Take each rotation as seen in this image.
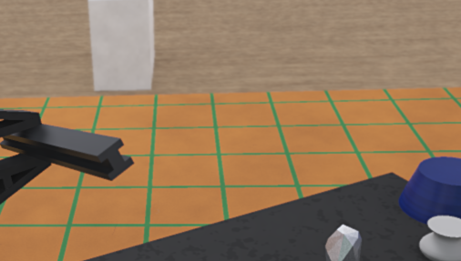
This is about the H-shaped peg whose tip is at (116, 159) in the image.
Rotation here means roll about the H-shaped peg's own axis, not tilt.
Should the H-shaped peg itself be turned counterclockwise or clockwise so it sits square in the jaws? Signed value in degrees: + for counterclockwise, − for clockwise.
-18
